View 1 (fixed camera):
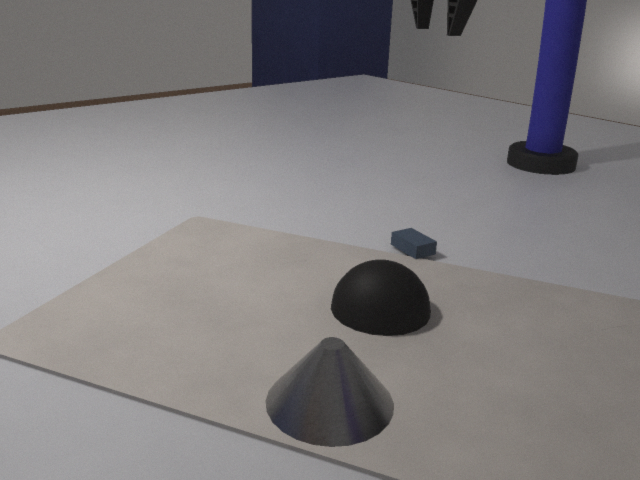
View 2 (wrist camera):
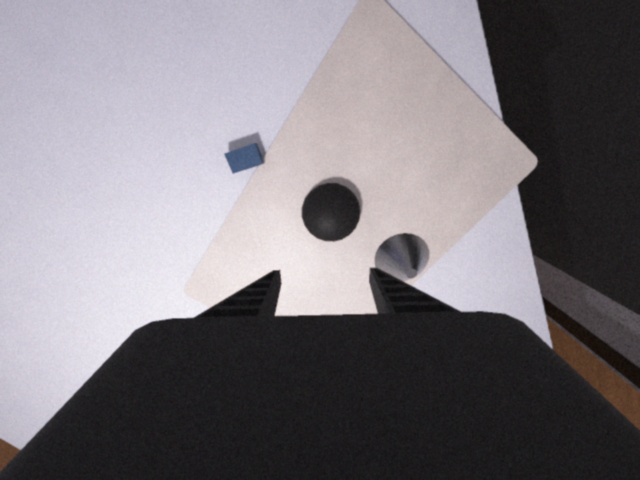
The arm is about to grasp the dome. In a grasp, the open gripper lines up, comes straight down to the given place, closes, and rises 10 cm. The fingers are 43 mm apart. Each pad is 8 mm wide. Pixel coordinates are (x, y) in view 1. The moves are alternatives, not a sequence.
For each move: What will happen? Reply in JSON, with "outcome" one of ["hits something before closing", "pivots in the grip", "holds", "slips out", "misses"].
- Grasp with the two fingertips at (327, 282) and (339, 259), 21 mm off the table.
{"outcome": "misses"}
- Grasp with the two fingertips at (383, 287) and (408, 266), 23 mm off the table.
{"outcome": "hits something before closing"}
